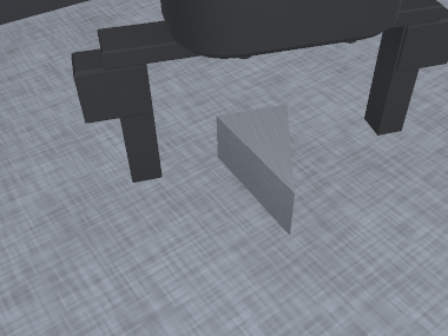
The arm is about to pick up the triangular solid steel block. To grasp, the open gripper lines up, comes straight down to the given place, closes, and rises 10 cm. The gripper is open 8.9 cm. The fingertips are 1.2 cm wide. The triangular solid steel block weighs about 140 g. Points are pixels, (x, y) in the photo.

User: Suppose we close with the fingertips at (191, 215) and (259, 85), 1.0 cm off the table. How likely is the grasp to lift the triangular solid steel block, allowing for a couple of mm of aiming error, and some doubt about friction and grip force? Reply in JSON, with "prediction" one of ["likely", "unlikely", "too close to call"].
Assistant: {"prediction": "too close to call"}
